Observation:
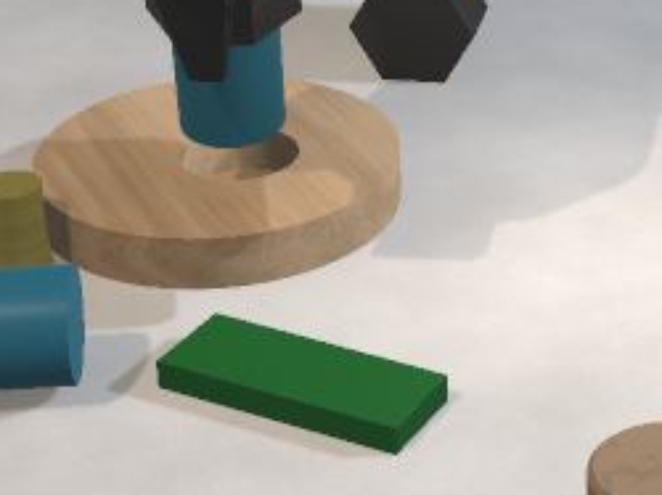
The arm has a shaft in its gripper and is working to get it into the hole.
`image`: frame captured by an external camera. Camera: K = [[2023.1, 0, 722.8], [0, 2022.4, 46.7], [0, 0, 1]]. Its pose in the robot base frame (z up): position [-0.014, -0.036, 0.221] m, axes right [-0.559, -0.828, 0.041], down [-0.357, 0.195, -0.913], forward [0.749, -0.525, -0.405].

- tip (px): (232, 118)
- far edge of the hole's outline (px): (238, 127)
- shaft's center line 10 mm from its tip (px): (229, 80)
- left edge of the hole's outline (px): (179, 157)
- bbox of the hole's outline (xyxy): [179, 127, 299, 180]
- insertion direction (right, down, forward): [-0.04, 0.91, 0.40]
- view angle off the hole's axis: 63°
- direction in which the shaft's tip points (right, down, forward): [-0.06, 0.85, 0.53]
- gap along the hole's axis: 10.6 mm
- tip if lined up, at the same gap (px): (237, 110)
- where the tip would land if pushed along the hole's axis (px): (235, 161)
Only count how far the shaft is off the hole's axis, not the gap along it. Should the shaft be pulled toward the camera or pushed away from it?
pushed
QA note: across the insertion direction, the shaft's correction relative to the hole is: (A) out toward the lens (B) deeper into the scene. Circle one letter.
B
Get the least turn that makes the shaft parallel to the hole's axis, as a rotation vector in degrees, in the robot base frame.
[4, 7, 0]
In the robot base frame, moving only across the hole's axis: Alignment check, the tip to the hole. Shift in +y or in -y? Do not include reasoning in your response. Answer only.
-y
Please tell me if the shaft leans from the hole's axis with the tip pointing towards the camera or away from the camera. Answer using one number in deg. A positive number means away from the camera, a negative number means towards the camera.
8
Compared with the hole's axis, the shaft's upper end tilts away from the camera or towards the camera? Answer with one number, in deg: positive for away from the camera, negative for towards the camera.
-8
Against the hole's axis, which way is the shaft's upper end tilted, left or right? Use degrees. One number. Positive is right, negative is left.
-1
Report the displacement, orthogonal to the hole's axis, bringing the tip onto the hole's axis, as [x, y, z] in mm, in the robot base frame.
[3.5, -2.3, 0.0]
